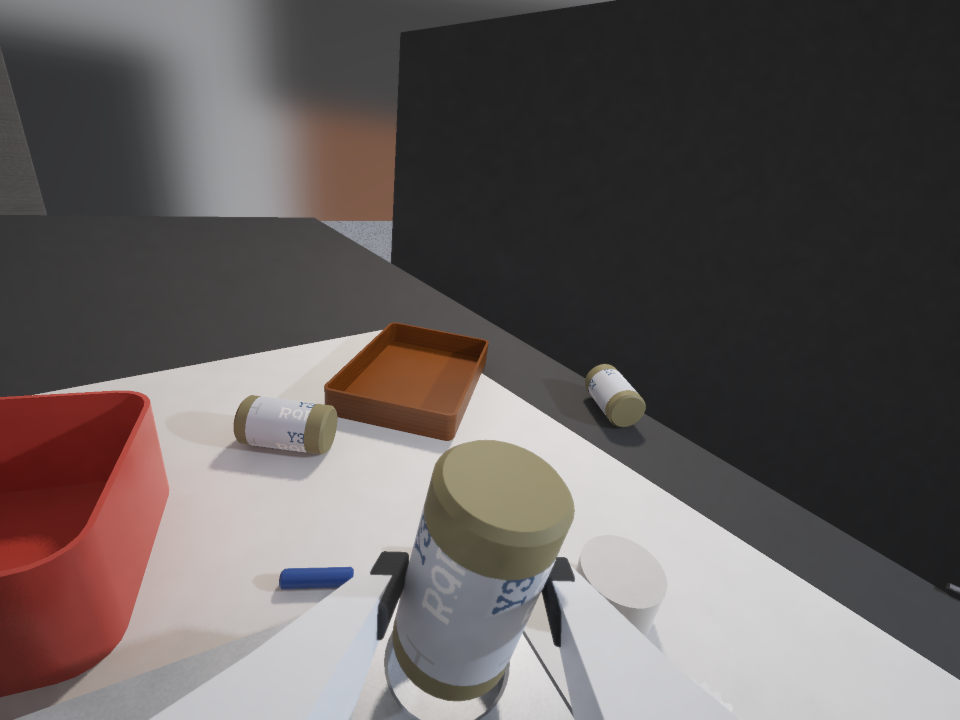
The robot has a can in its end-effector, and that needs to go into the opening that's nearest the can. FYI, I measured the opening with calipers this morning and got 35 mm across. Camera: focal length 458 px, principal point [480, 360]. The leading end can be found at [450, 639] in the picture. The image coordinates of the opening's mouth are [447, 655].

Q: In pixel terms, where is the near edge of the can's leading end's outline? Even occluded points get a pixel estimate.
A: [442, 695]

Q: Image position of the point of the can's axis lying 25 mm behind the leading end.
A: [471, 579]

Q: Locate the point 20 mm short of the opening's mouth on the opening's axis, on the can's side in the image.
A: [454, 612]

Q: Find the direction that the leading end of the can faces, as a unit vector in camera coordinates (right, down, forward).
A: [-0.24, 0.87, 0.43]

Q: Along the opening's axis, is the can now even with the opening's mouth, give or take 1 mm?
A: No

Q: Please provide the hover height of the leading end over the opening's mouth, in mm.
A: 12 mm

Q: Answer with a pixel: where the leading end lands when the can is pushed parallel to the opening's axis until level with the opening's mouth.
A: [446, 664]

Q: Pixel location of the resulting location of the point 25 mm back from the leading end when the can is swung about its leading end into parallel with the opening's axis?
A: [460, 578]

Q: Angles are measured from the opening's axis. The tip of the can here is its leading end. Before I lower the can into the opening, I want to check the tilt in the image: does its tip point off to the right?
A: No

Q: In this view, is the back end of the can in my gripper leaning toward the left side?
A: No

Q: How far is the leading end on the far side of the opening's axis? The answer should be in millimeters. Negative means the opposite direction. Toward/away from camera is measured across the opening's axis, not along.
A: -3

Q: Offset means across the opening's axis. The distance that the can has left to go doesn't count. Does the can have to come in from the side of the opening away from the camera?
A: No

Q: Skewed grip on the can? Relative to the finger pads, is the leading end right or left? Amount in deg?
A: Left, 13 deg

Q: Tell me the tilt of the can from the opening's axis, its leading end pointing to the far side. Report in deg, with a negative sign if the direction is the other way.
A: -1

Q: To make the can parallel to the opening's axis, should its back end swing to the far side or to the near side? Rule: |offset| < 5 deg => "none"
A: none
